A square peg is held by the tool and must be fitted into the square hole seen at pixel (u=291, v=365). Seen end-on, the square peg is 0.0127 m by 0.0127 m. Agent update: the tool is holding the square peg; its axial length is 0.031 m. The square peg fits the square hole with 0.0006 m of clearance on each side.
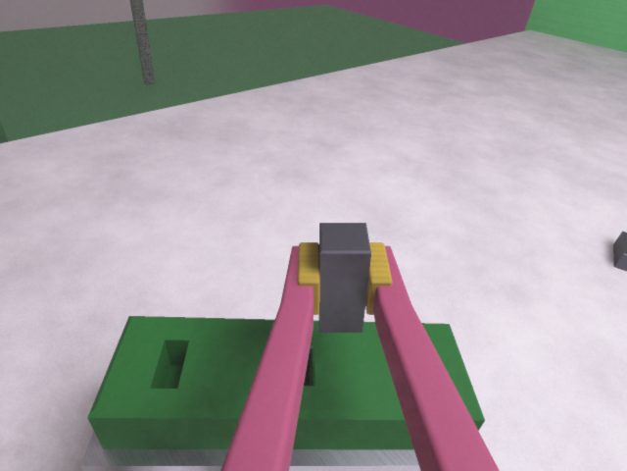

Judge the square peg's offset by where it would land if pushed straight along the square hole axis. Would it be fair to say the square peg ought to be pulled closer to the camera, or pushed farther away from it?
pulled
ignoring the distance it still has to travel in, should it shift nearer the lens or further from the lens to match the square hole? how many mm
nearer the lens, 6.0 mm
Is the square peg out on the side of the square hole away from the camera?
Yes
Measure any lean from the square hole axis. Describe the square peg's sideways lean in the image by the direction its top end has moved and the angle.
Left, 4°
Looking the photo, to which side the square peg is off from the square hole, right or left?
Right
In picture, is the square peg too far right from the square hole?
Yes
